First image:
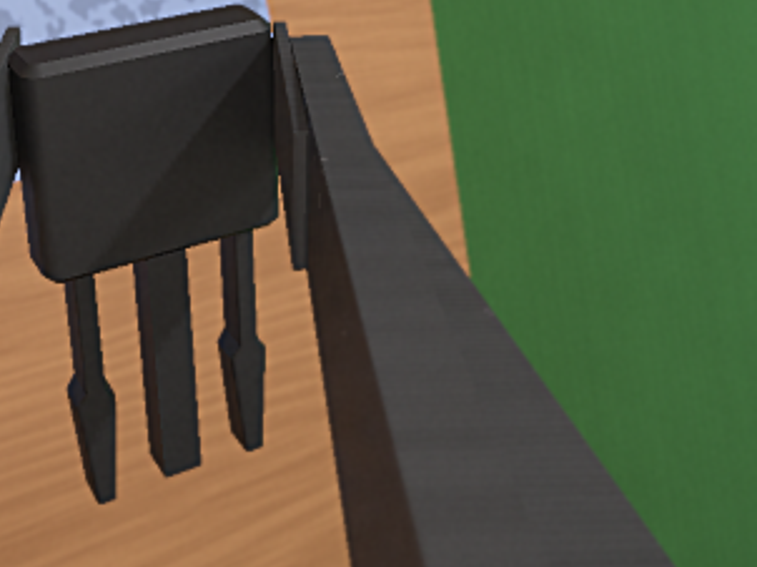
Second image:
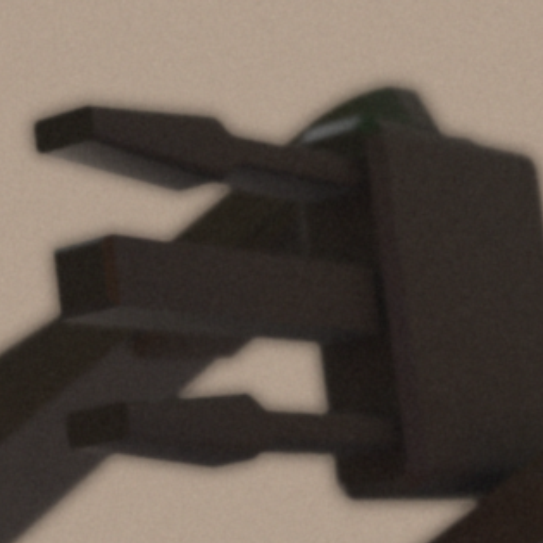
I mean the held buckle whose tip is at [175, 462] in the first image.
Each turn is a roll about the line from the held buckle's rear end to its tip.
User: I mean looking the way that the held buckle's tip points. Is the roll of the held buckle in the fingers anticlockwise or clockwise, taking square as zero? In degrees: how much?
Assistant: Anticlockwise, 24.1°

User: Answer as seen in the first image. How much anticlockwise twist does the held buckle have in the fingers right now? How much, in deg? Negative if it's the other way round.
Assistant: 24.1

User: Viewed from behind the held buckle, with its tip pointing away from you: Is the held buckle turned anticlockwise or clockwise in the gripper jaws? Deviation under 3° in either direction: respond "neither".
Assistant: Anticlockwise

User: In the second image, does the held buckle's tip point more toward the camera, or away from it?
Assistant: Toward
